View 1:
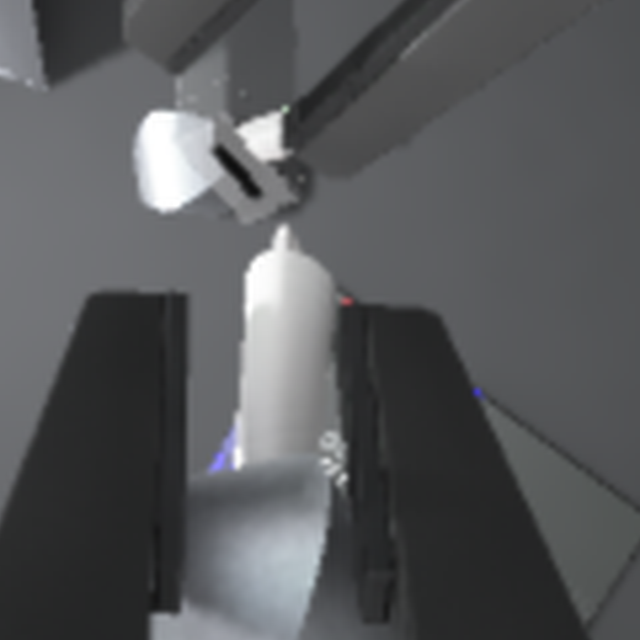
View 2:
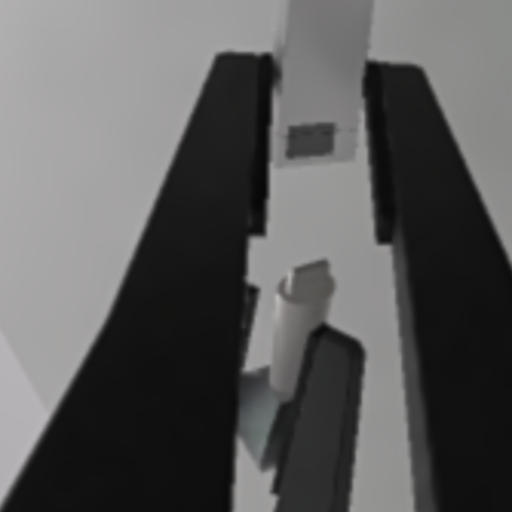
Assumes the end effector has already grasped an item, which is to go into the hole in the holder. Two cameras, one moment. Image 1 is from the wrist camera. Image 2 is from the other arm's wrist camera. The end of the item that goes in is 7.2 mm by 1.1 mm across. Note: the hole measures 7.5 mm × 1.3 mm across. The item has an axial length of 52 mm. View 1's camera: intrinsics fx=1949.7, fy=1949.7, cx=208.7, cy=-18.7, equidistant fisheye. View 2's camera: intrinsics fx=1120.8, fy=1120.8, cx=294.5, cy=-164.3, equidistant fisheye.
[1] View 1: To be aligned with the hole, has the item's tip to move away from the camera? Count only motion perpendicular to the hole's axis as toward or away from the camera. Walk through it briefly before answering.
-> View 1: leading end at (296, 250), hole at (237, 172)
View 2: leading end at (310, 265), hole at (309, 153)
Let g be the gap along the axis, d the offset away from view 1's camera, and s the offset to the right in view 1
s ≈ 5.6 mm
In view 1 it looks 7.3 mm out along the axis: 0.61 g + 0.8 d - 0.02 s = 7.3
In view 2 it looks 18.3 mm out along the axis: 0.82 g - 0.46 d + 0.34 s = 18.3
Solving: g = 17.6 mm, d = -4.2 mm
Answer: yes
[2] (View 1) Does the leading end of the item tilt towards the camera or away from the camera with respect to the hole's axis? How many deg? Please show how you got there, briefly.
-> Leading end at (296, 250)
30 mm back along its center line: (274, 495)
If it were straight, that would be at (303, 482)
The difference has a component of 13.1 px away from the camera
At about 8.29 px/mm, that's 13.1 / 8.29 = 1.6 mm
Its tail end leans asin(1.6 / 30) = 3° that way, so its leading end points towards the camera
Answer: towards, 3°
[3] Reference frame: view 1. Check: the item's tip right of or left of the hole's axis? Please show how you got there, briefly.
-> Leading end at (296, 250), hole at (237, 172)
Gap along the axis ≈ 17.6 mm
Pushed straight in, it lands at (292, 139)
Its miss has a component of 55.6 px right
Scale that way ≈ 9.85 px/mm
Offset = 55.6 / 9.85 = 5.6 mm
Answer: right
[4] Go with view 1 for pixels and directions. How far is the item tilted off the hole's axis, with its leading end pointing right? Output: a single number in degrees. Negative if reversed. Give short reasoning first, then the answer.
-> Leading end at (296, 250)
30 mm back along its center line: (274, 495)
If it were straight, that would be at (303, 482)
The difference has a component of 28.3 px left
At about 12.19 px/mm, that's 28.3 / 12.19 = 2.3 mm
Its tail end leans asin(2.3 / 30) = 4° that way, so its leading end points right
Answer: 4
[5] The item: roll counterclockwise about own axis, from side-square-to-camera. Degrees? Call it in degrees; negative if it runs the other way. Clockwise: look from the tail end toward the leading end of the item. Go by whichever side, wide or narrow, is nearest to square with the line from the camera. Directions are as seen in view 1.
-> 25
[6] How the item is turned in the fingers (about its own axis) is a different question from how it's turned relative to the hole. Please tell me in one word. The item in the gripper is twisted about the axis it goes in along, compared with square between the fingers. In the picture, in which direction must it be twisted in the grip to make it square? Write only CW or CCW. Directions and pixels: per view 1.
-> CW
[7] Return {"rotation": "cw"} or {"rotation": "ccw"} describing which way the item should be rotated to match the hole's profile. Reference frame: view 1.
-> {"rotation": "ccw"}
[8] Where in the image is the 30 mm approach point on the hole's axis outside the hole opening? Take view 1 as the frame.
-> (236, 373)
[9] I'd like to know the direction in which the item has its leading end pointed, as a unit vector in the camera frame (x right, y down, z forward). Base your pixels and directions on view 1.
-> [0.09, -0.57, 0.82]
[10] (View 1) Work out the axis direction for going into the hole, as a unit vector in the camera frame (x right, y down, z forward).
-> [0.02, -0.53, 0.85]
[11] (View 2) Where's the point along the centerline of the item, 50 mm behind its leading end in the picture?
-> (281, 438)
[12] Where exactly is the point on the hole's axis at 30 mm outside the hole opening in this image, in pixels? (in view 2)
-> (294, 292)
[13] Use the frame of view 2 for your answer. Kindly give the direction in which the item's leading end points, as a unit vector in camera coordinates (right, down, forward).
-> [0.10, -0.91, -0.41]
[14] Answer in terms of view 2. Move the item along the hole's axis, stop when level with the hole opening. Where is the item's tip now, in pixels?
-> (320, 179)
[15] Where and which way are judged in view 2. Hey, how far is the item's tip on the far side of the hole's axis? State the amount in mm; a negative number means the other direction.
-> -6.7
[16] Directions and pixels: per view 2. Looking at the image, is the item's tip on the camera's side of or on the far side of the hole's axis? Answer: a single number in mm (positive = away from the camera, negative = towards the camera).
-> -6.7
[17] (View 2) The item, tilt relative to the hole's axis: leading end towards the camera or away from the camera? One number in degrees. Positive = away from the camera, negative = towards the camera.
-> -5
